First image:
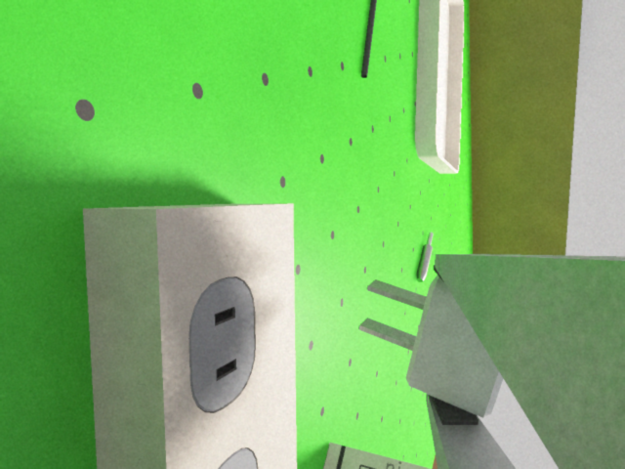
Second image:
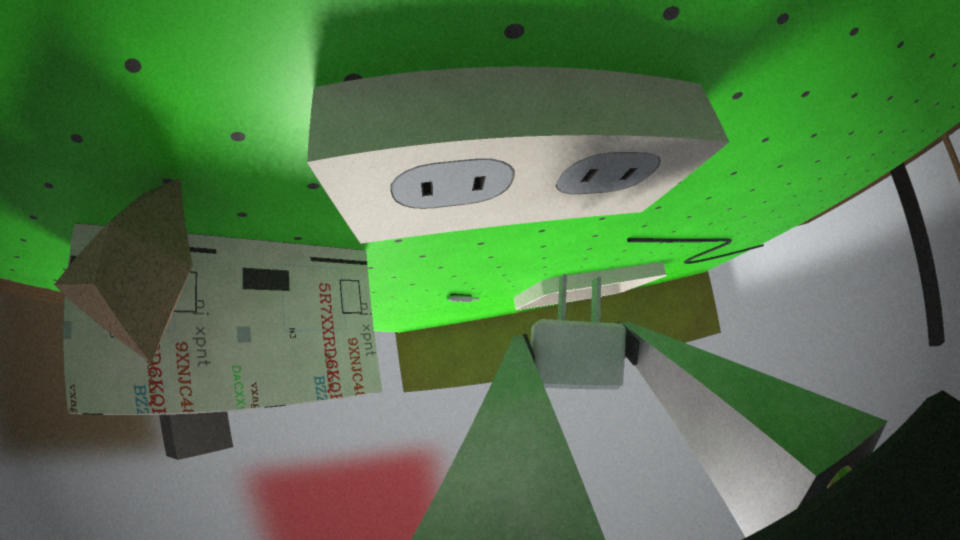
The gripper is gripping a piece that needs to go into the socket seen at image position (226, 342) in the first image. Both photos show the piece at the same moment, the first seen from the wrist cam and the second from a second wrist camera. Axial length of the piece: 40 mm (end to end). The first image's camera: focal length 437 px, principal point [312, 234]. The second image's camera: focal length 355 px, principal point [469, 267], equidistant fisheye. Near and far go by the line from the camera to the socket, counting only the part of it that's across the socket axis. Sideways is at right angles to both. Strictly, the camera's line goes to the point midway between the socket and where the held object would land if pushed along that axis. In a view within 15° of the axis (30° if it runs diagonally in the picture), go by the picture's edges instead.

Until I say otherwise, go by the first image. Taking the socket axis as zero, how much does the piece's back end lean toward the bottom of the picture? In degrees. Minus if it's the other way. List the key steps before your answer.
Tip at [366, 304]
30 mm back along its center line: [470, 342]
If it were straight, that would be at [474, 315]
The difference has a component of 26.8 px toward the bottom of the picture
At about 3.85 px/mm, that's 26.8 / 3.85 = 7.0 mm
Its back end leans asin(7.0 / 30) = 13° that way, so its tip points toward the top of the picture
So: 13

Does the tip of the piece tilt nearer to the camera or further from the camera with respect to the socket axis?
nearer

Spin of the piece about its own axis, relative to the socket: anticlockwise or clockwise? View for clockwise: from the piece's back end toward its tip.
anticlockwise

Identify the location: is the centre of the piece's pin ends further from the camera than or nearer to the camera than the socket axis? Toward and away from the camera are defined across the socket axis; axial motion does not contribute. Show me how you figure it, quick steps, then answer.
The first image: tip at [366, 304], socket at [226, 342]
The second image: tip at [579, 276], socket at [609, 174]
Let g be the gap along the axis, d the offset away from the first image's camera, and s the offset downward in the first image
s ≈ -14.4 mm
In the first image it looks 37.4 mm out along the axis: 0.81 g + 0.58 d + 0.05 s = 37.4
In the second image it looks -20.5 mm across the axis (right is positive): -0.78 d - 0.62 s = -20.5
Solving: g = 20.0 mm, d = 37.7 mm
So: further

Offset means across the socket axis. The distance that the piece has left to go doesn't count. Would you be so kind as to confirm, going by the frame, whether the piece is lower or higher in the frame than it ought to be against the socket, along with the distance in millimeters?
Higher, 14.4 mm
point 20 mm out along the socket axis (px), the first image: [302, 356]
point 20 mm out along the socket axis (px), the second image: [629, 243]
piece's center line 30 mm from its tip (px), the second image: [576, 360]
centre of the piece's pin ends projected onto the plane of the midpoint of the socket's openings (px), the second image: [568, 225]
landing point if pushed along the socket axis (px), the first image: [305, 297]

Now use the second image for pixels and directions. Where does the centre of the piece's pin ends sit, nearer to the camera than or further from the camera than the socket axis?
further
